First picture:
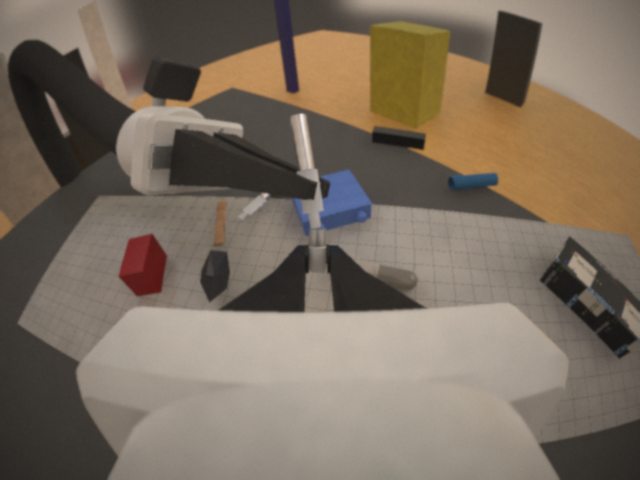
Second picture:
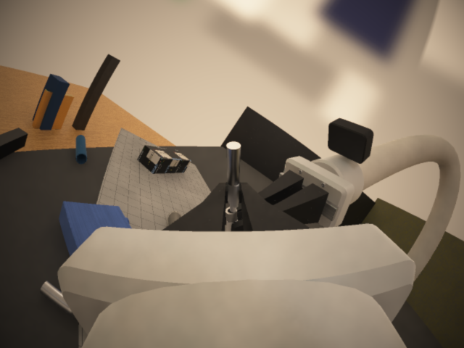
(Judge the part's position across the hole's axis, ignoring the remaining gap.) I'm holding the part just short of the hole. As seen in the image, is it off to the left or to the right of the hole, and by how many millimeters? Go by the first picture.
To the left, 1 mm

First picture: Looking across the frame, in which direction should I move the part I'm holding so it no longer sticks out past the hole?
To the right.

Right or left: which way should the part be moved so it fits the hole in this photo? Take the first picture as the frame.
right

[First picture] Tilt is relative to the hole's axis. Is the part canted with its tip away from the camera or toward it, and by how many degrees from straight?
Tip toward the camera, 2°

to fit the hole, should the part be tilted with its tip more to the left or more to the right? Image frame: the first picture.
left
